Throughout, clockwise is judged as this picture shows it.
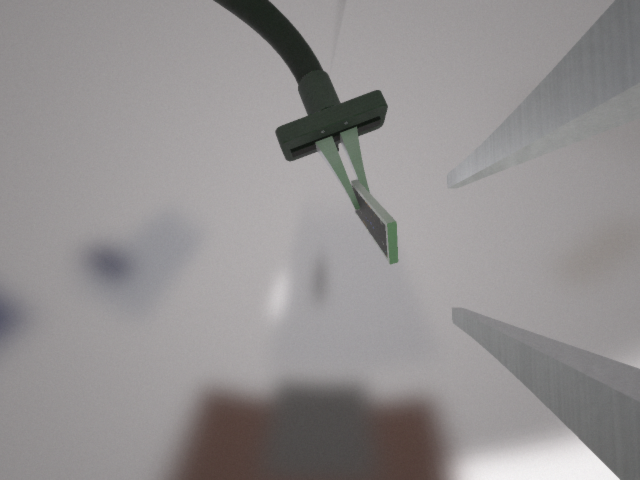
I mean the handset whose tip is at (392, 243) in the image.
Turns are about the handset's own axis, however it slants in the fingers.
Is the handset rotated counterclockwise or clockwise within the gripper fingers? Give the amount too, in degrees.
clockwise, 7°
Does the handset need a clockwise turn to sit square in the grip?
no
